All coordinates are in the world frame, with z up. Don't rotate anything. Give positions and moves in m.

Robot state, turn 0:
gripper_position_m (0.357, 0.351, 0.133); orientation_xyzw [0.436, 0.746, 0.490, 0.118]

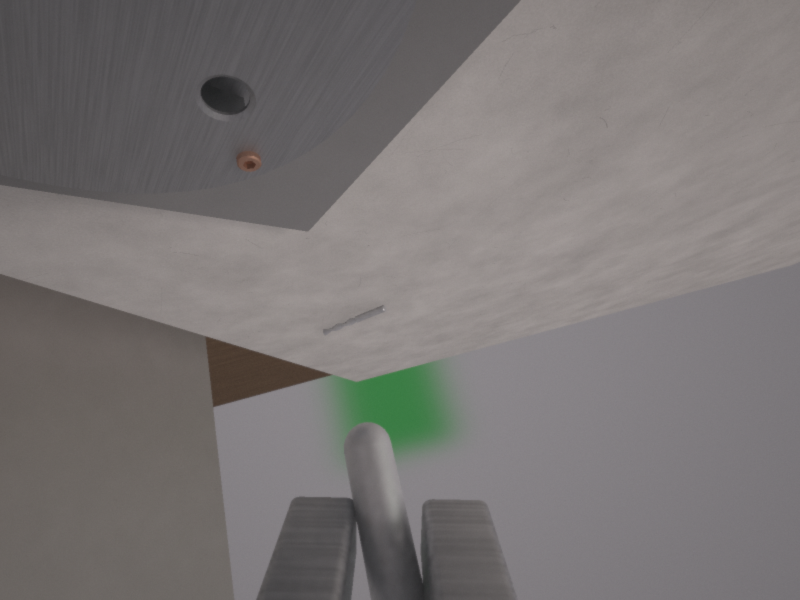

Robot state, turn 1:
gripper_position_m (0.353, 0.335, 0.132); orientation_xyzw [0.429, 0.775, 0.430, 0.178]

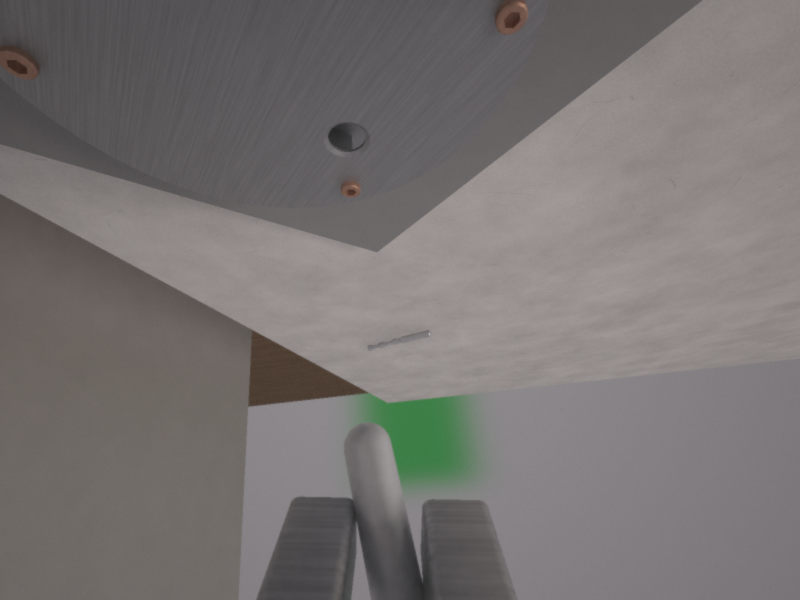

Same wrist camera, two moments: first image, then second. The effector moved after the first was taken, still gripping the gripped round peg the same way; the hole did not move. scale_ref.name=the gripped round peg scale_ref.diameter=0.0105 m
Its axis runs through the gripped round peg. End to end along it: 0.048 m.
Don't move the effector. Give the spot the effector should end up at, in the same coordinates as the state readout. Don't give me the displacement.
(0.353, 0.335, 0.132)

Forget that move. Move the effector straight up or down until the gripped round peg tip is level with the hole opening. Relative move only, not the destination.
(0.000, 0.000, -0.078)

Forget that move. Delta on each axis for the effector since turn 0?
(-0.004, -0.016, -0.001)

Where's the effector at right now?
(0.353, 0.335, 0.132)

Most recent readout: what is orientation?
[0.429, 0.775, 0.430, 0.178]
